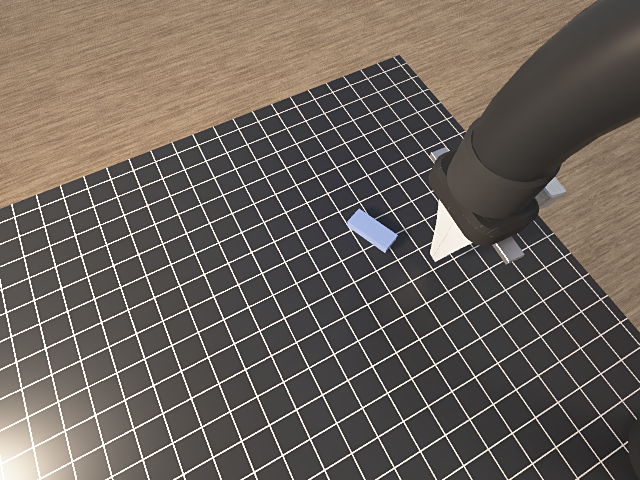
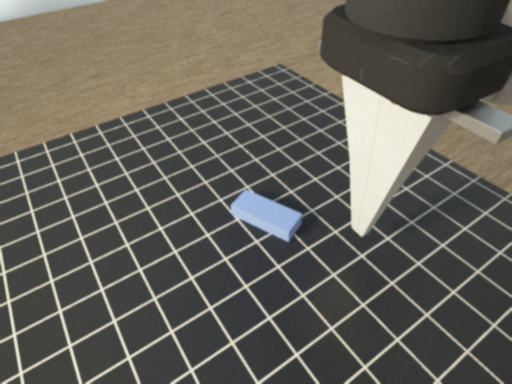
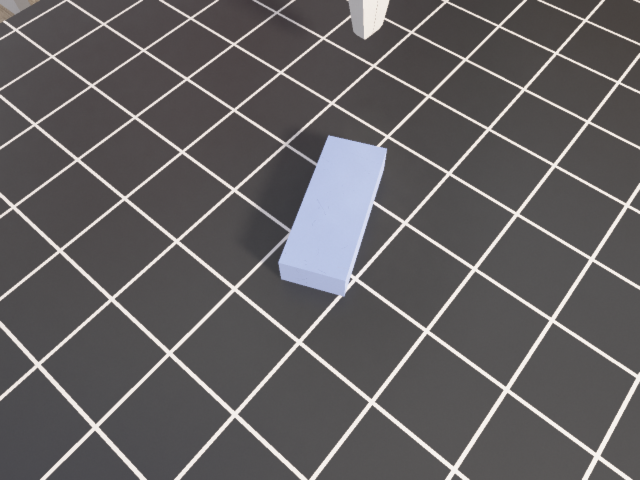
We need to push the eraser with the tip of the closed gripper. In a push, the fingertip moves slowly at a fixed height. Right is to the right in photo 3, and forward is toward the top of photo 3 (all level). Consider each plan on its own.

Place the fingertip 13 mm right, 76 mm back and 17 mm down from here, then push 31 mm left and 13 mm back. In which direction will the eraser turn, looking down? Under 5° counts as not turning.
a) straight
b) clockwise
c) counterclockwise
b

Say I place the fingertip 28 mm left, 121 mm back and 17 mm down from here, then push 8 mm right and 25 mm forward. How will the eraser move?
It slides along with almost no turn.

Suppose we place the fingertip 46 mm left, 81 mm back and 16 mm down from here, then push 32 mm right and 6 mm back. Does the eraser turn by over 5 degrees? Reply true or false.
true

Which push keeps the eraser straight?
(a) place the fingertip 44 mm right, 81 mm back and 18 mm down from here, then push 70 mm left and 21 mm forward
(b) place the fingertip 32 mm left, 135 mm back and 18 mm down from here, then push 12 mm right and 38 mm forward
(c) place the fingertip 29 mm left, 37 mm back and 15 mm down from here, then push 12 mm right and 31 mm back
(b)

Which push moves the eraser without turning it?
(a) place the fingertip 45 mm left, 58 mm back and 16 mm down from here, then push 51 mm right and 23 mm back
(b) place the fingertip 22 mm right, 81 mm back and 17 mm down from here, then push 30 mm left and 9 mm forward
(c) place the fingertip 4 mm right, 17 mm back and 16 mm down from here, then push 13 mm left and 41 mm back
(c)

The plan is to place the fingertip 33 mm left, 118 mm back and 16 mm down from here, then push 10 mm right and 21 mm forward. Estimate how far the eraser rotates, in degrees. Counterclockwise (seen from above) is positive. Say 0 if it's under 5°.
0

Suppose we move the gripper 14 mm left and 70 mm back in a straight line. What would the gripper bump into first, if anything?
Nothing

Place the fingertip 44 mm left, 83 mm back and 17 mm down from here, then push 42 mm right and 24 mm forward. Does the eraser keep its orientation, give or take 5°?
No

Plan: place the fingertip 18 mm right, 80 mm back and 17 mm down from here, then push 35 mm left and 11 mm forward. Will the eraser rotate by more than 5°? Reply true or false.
true

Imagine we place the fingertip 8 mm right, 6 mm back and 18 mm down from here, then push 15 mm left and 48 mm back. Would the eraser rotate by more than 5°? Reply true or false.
false
